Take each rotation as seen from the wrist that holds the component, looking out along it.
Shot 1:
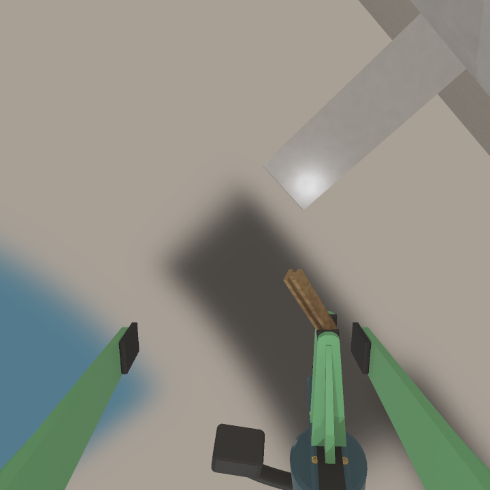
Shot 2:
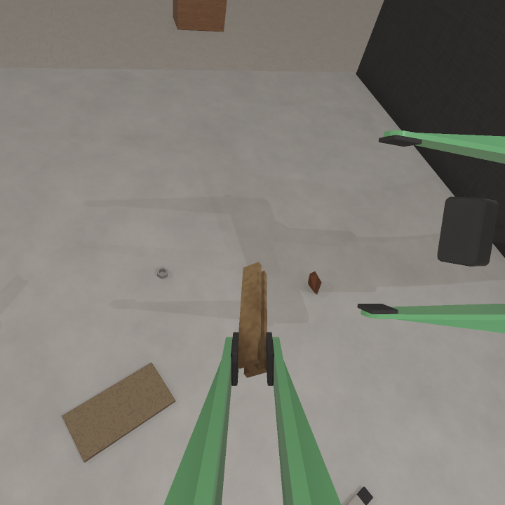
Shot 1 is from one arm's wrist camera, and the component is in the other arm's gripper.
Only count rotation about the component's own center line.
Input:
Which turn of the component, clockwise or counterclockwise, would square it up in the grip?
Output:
clockwise

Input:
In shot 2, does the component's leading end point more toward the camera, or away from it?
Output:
away

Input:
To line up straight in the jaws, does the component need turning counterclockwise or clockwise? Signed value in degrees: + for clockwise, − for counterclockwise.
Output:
26
